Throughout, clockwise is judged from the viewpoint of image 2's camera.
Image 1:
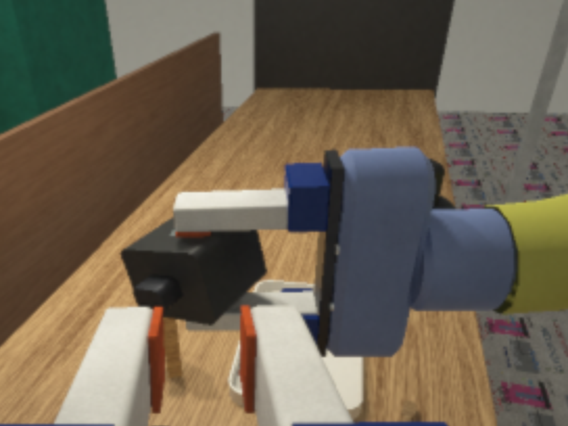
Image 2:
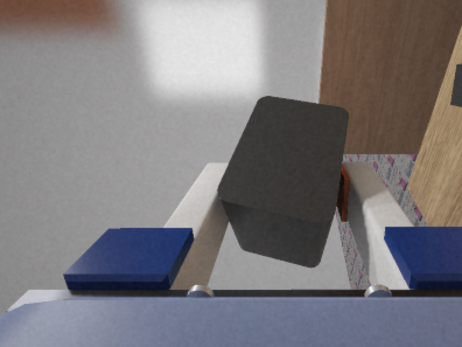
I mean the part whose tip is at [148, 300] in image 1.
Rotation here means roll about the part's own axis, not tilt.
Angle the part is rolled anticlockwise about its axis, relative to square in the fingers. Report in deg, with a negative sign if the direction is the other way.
-14
